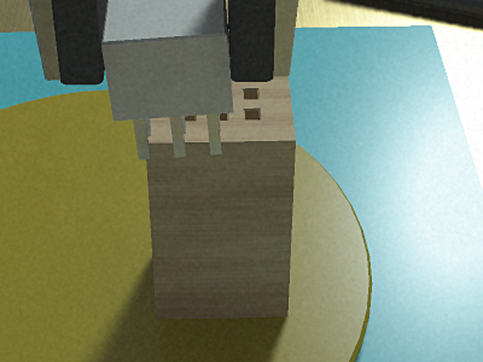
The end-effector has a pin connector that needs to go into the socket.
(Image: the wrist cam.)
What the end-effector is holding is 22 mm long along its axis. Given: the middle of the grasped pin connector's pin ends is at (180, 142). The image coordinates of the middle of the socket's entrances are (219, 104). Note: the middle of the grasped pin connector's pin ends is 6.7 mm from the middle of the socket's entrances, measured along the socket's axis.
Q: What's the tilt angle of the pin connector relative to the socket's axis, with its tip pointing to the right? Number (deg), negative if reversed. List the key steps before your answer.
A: Tip at (180, 142)
20 mm back along its center line: (166, 26)
If it were straight, that would be at (176, 29)
The difference has a component of 10.1 px to the left
At about 7.51 px/mm, that's 10.1 / 7.51 = 1.3 mm
Its tail end leans asin(1.3 / 20) = 4° that way, so its tip points to the right
Final answer: 4

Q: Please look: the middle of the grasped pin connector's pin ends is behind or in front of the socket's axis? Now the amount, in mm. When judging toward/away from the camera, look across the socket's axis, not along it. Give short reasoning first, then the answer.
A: Tip at (180, 142), socket at (219, 104)
Gap along the axis ≈ 6.7 mm
Pushed straight in, it lands at (181, 176)
Its miss has a component of 71.2 px toward the viewer
Scale that way ≈ 4.33 px/mm
Offset = 71.2 / 4.33 = 16.4 mm
Final answer: 16.4 mm in front

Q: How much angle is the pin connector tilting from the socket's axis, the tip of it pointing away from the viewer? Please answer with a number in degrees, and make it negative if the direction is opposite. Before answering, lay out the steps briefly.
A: Tip at (180, 142)
20 mm back along its center line: (166, 26)
If it were straight, that would be at (176, 29)
The difference has a component of 3.7 px away from the viewer
At about 4.36 px/mm, that's 3.7 / 4.36 = 0.8 mm
Its tail end leans asin(0.8 / 20) = 2° that way, so its tip points toward the viewer
Final answer: -2

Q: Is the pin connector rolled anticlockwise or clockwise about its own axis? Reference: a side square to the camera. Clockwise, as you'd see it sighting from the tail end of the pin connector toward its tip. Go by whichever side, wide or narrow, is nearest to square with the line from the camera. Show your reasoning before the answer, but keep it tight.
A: Across its tip, its midline runs from (139, 145) to (220, 139)
Square to the camera, that would run from (139, 147) to (220, 137)
So it's rolled about 5° clockwise
Final answer: clockwise

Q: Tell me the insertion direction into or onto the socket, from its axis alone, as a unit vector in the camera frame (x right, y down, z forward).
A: [0.00, 0.82, 0.58]

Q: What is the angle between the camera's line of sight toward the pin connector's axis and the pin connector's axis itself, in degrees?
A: 51

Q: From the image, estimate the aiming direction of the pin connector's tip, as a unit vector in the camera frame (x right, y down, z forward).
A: [0.07, 0.84, 0.54]
